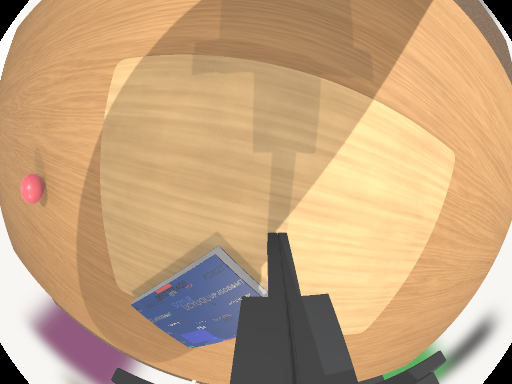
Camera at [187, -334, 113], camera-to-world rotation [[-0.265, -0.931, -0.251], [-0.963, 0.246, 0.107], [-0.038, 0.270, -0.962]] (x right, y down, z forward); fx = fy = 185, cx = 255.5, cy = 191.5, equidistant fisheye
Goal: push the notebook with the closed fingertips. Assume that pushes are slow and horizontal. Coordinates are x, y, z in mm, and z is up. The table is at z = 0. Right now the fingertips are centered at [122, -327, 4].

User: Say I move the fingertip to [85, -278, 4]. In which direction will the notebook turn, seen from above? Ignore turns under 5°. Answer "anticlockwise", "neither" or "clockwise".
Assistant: neither
